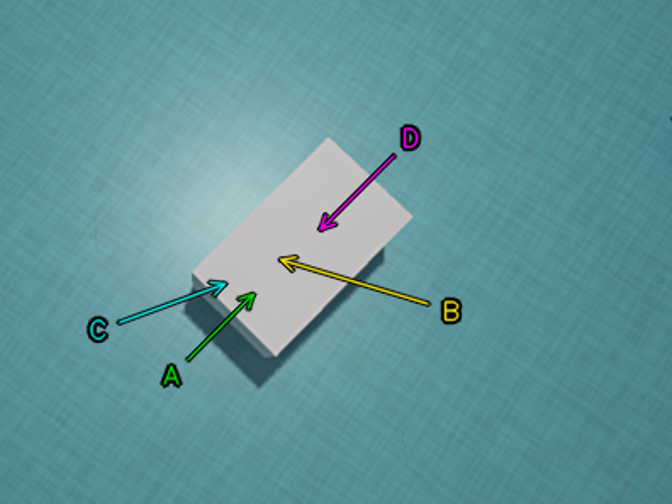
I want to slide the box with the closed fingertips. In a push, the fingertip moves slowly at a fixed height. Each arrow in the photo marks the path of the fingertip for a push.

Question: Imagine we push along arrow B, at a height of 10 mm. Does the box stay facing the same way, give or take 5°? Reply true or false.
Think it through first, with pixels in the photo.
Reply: The push goes from (428, 303) to (281, 259).
In the photo, it goes mostly left.
The center of mass is at (294, 253). Projected to the push's height, it's at (291, 258).
The push's line passes through the center of mass.
Pushing left, through the center of mass, slides it with almost no turn.
Answer: true
